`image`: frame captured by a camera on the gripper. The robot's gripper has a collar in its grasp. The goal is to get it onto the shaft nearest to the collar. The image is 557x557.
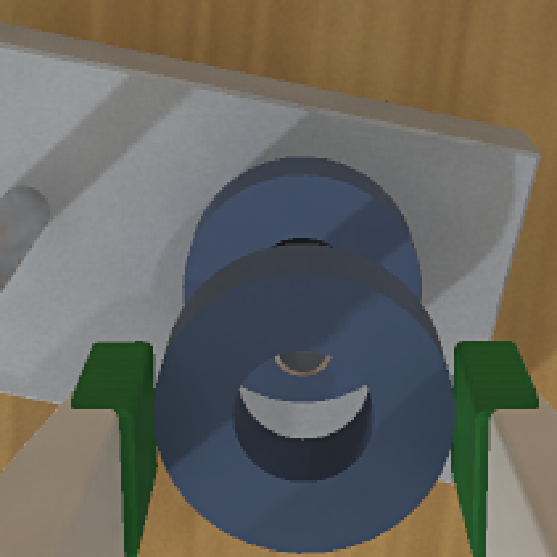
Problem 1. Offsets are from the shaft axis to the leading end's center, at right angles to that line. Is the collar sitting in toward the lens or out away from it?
out
